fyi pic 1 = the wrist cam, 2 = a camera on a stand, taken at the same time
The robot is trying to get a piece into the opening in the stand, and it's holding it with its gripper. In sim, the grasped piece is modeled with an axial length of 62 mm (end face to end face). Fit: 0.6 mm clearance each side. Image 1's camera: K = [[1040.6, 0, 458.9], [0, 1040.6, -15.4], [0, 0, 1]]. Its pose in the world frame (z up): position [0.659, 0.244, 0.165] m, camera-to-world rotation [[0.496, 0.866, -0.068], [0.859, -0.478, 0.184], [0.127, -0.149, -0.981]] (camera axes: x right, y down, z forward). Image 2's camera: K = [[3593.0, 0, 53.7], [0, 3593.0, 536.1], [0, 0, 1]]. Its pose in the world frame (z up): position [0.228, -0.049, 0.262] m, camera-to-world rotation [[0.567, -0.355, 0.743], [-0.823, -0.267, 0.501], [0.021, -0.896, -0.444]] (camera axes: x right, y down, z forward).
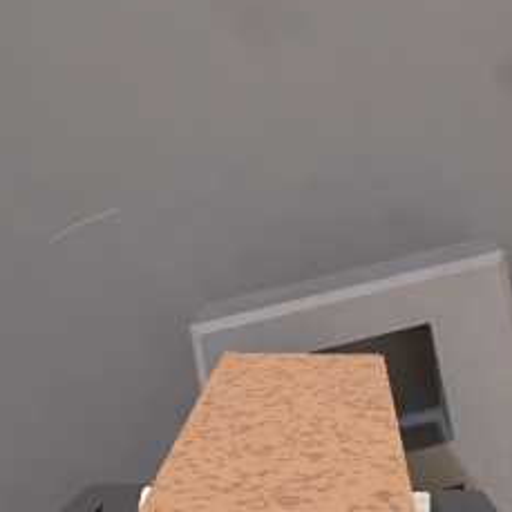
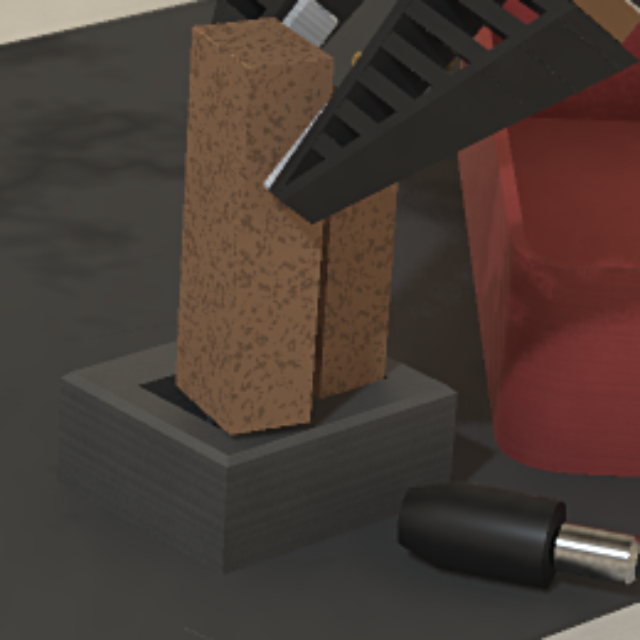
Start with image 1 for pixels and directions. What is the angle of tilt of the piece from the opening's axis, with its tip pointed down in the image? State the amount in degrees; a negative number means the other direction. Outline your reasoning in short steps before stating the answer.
Tip at [300, 411]
30 mm back along its center line: [290, 487]
If it were straight, that would be at [293, 486]
The difference has a component of 0.7 px down in the image
At about 10.56 px/mm, that's 0.7 / 10.56 = 0.1 mm
Its back end leans asin(0.1 / 30) = 0° that way
=> 0
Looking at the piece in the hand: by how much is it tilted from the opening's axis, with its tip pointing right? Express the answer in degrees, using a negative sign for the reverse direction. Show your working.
Tip at [300, 411]
30 mm back along its center line: [290, 487]
If it were straight, that would be at [293, 486]
The difference has a component of 3.6 px left
At about 10.07 px/mm, that's 3.6 / 10.07 = 0.4 mm
Its back end leans asin(0.4 / 30) = 1° that way, so its tip points right
=> 1
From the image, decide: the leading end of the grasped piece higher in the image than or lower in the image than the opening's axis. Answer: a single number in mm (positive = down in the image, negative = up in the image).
0.5
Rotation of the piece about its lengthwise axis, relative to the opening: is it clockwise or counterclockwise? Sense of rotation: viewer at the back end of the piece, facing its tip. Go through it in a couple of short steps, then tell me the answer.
Across its tip, its midline runs from [219, 410] to [380, 412]
Matched to the opening, that would run from [221, 432] to [378, 391]
So it's rolled about 15° clockwise
=> clockwise
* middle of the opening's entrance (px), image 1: [362, 401]
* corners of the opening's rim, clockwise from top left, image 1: [269, 362], [430, 322], [454, 440], [292, 484]
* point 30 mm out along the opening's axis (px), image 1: [372, 472]
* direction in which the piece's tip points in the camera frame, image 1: [-0.11, 0.15, 0.98]
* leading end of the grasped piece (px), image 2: [241, 404]
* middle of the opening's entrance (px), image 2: [215, 396]
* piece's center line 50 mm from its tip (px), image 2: [258, 113]
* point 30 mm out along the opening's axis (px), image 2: [223, 226]
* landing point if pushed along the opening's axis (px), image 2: [241, 414]
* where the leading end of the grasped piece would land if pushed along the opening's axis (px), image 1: [301, 408]
